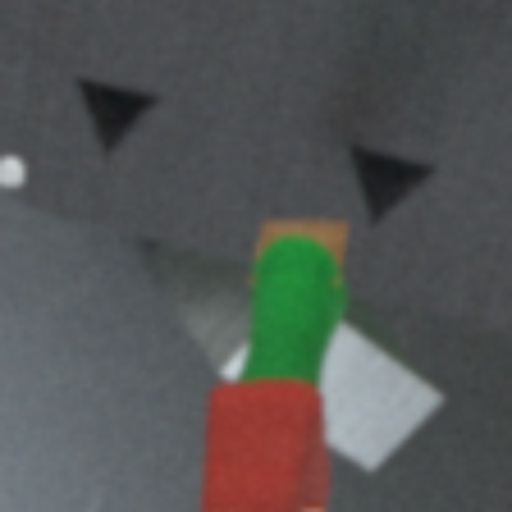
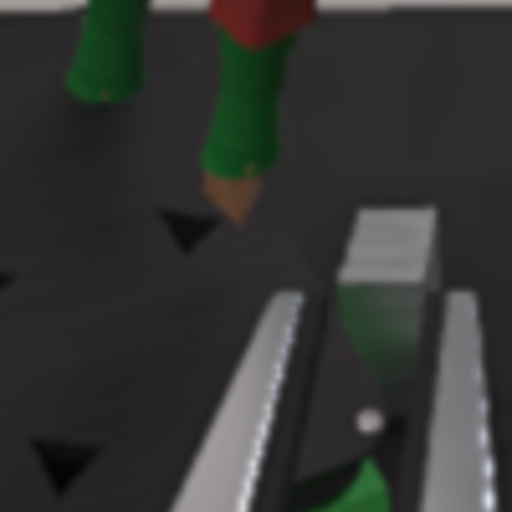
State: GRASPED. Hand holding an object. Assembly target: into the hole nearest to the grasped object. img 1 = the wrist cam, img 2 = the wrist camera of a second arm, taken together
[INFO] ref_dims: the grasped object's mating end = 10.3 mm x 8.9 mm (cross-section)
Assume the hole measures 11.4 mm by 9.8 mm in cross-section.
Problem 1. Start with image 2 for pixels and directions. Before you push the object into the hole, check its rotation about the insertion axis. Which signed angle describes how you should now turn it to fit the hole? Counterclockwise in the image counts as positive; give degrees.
-15°
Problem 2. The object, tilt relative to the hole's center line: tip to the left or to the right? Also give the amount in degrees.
5 degrees right
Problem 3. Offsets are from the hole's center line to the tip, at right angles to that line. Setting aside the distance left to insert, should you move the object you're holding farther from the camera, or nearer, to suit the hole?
Farther
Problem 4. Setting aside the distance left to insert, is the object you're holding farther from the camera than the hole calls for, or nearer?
Nearer
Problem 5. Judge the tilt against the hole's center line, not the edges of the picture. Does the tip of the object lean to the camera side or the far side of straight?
It leans to the camera side, by 2°.
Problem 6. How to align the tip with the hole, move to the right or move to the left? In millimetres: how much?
7 mm left
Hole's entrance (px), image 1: [384, 179]
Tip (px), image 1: [307, 241]
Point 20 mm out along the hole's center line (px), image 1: [361, 252]
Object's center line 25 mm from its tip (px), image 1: [288, 341]
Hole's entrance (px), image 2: [188, 227]
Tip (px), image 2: [235, 203]
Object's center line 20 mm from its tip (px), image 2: [246, 126]
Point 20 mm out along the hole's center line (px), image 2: [206, 161]
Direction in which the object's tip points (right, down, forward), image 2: [-0.27, 0.57, 0.78]
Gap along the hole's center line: 15 mm
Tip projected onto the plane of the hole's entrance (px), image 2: [220, 251]
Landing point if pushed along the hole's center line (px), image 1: [328, 187]
